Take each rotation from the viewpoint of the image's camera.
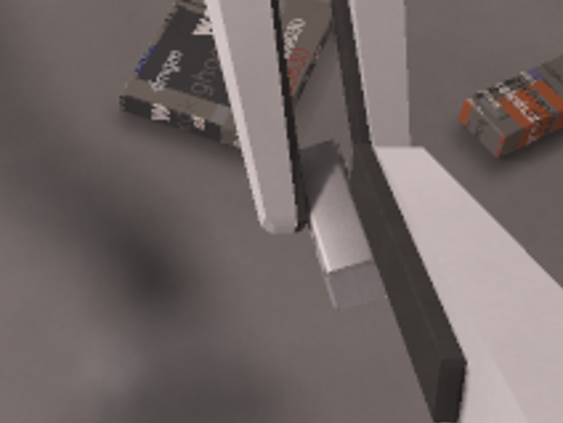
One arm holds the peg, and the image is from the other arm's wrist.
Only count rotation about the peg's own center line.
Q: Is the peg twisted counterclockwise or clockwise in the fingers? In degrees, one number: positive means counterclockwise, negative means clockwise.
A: +17
